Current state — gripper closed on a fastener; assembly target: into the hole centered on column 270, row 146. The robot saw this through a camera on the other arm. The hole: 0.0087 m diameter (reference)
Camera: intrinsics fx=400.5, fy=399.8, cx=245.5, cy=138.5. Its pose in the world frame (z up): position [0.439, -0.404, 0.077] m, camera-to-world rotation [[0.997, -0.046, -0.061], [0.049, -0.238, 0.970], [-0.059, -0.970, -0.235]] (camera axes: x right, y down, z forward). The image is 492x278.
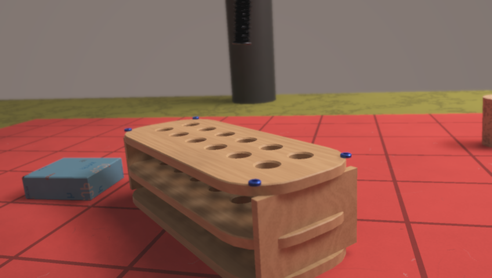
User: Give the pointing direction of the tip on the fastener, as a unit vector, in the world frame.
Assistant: [-0.09, 0.04, -0.99]

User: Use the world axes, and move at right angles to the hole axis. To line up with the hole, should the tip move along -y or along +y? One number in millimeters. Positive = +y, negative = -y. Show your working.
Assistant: Move right ≈ 9.4 mm, along [1.00, 0.03, 0.00]
Move farther from the camera ≈ -6.0 mm, along [-0.03, 1.00, 0.00]
y: 9.4 × 0.03 + -6.0 × 1.0 = -5.7 mm
Answer: -5.7

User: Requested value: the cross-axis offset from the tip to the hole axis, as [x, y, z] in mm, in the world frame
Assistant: [9.6, -5.7, 0.0]

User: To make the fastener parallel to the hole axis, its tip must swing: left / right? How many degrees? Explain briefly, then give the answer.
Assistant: Tip at [241, 44]
10 mm back along its center line: [242, 17]
If it were straight, that would be at [240, 17]
The difference has a component of 2.4 px right
At about 2.56 px/mm, that's 2.4 / 2.56 = 0.9 mm
Its top leans asin(0.9 / 10) = 5° that way, so its tip points left
Answer: right, 5°

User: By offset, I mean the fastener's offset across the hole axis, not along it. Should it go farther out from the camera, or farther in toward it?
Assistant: Farther in toward the camera, 6.0 mm.

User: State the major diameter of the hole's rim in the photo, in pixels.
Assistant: 21 px

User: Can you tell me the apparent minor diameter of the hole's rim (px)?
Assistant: 5 px

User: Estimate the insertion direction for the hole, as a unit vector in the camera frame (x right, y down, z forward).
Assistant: [0.06, 0.97, 0.23]

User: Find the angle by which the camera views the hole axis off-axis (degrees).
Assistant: 75°

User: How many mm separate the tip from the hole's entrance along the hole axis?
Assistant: 41.3 mm

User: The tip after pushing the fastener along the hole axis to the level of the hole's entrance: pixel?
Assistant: [247, 144]
